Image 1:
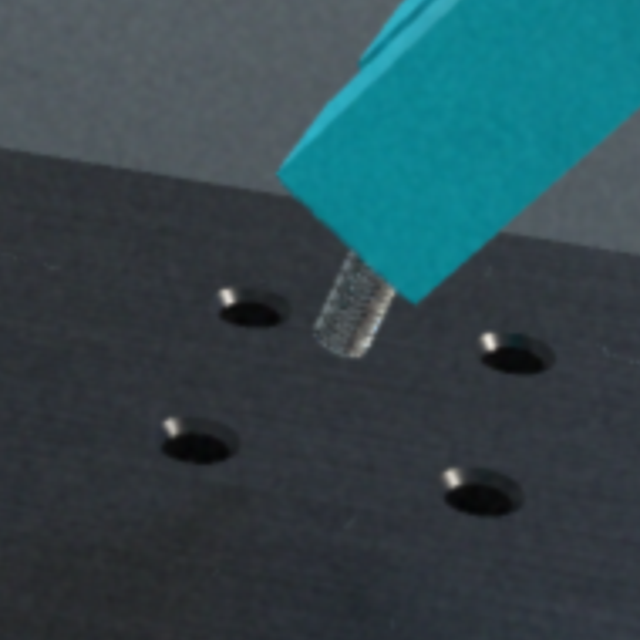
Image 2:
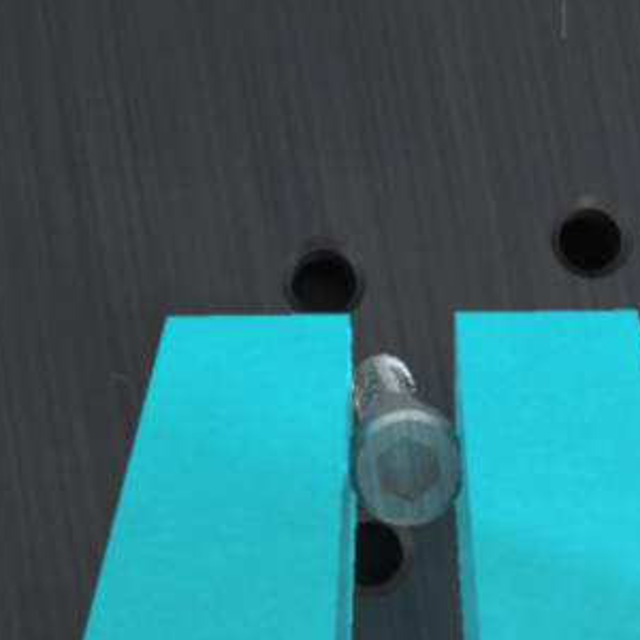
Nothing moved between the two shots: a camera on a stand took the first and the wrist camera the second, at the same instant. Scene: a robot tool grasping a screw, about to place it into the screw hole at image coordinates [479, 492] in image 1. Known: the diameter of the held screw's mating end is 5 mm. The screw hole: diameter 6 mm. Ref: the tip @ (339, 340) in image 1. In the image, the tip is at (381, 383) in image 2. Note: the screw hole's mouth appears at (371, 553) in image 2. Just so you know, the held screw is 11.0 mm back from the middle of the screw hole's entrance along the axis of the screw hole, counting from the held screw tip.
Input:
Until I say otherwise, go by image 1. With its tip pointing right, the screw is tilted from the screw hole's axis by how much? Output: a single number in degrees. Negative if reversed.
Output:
-16
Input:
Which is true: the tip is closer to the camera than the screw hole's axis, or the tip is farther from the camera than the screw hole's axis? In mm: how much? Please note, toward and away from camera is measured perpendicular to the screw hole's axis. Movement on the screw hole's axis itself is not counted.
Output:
4 mm farther
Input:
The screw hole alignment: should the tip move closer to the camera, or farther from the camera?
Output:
Closer
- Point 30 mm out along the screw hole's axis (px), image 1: (521, 184)
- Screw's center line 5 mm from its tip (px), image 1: (360, 296)
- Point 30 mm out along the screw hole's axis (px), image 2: (395, 550)
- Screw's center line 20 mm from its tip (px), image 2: (396, 433)
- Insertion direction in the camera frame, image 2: [-0.10, 0.12, 0.99]
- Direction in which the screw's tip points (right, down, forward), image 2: [-0.10, -0.17, 0.98]
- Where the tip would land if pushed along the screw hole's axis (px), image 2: (373, 396)
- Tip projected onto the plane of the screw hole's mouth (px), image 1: (327, 448)
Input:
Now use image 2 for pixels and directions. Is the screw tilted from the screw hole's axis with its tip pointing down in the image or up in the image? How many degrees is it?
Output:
16° up
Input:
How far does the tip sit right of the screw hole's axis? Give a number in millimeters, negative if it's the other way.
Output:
0
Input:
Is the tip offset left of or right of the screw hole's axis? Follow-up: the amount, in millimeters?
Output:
0 mm
